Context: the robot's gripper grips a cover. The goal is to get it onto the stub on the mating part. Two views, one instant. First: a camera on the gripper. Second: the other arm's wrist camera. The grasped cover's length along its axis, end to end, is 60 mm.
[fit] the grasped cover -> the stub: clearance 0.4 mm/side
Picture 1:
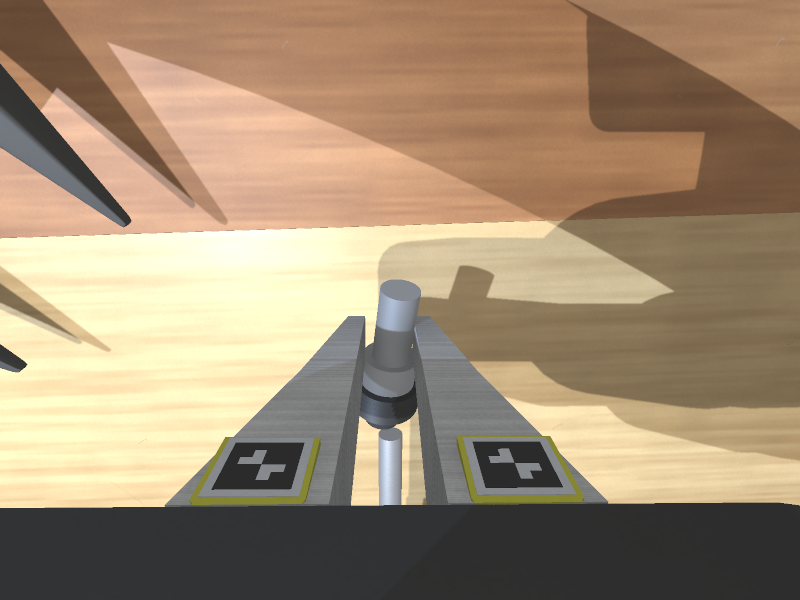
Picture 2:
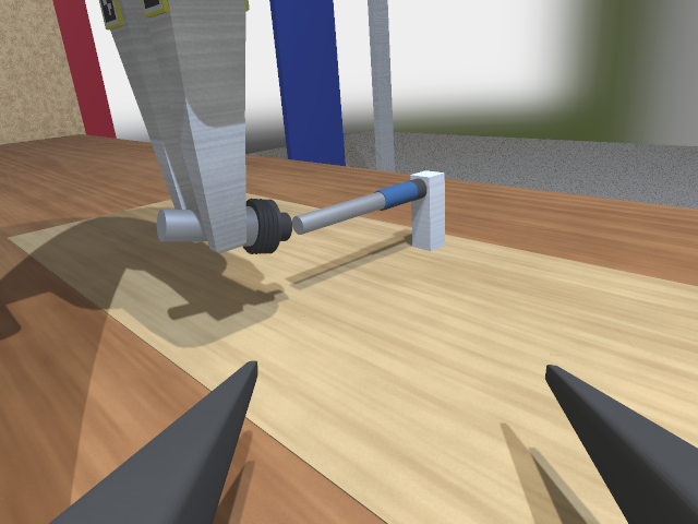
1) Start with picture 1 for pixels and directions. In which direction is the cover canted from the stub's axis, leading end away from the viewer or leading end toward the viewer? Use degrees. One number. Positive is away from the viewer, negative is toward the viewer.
14

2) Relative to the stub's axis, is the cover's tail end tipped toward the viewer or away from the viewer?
Toward

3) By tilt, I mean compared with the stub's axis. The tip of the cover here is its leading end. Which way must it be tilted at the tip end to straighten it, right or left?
right

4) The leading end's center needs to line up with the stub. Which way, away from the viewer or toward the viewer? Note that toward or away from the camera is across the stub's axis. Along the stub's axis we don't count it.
Away

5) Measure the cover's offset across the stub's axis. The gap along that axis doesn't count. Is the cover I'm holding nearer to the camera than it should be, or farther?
It's nearer than it should be.
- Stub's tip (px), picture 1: (390, 433)
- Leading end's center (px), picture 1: (381, 416)
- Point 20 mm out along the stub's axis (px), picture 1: (390, 390)
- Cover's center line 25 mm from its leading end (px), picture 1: (389, 368)
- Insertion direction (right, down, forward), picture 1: [-0.01, 0.95, 0.32]
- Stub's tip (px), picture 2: (297, 225)
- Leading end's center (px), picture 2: (285, 226)
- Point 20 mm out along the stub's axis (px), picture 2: (264, 235)
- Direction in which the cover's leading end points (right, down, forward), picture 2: [0.81, -0.03, 0.59]
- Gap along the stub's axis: 0.96 cm
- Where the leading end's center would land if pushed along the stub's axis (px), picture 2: (301, 222)
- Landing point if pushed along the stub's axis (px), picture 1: (381, 437)

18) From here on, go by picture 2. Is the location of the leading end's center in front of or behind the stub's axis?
In front

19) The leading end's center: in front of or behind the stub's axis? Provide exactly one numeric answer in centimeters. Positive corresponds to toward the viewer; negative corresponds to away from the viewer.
0.40
